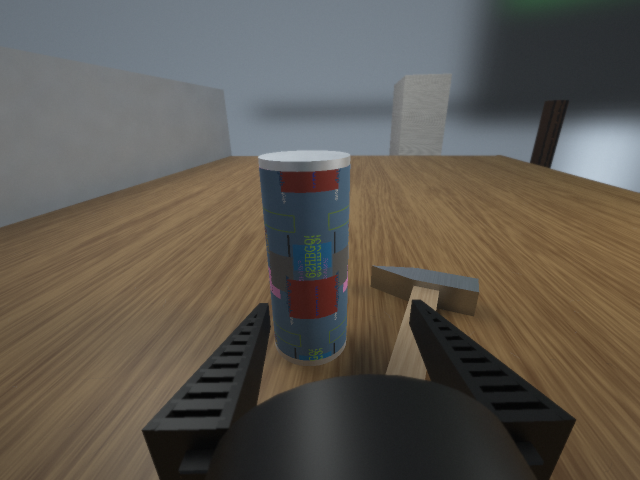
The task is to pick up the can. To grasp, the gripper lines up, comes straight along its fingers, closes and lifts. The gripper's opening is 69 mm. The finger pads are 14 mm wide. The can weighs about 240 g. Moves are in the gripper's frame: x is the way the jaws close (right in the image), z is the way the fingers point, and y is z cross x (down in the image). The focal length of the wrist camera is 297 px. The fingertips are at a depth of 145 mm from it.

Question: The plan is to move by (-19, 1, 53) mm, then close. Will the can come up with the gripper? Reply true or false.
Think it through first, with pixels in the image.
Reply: Open fingertips: (252, 267) and (358, 265)
Their height above the table: 64 mm
Way in: clear.
The fingers overlap it by 22 mm from their tips.
Width at the pads: 51 mm
Once gripped, the pads press on it about 10° from head-on.
Weight: about 240 g
Center of mass: (308, 259)
The pads can hold that.
Answer: true
